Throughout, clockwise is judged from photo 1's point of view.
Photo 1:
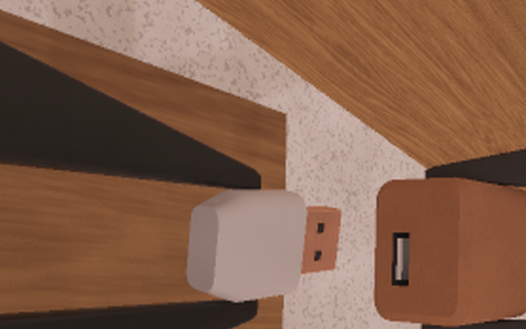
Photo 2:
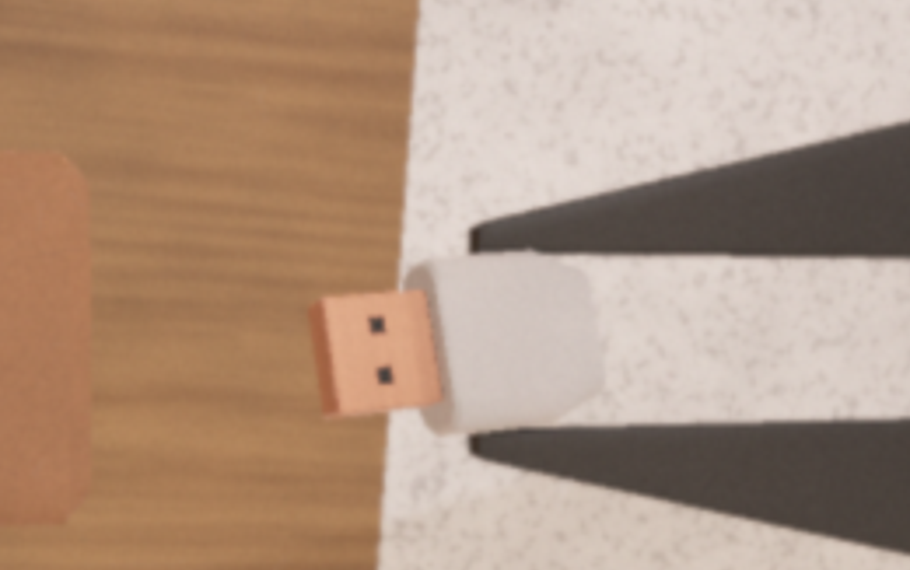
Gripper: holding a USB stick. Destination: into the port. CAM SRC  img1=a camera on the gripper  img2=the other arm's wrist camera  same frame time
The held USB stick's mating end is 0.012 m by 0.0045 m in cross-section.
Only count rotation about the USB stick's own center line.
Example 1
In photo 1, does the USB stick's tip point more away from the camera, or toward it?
away
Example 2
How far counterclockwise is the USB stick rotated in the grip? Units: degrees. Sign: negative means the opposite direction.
-11
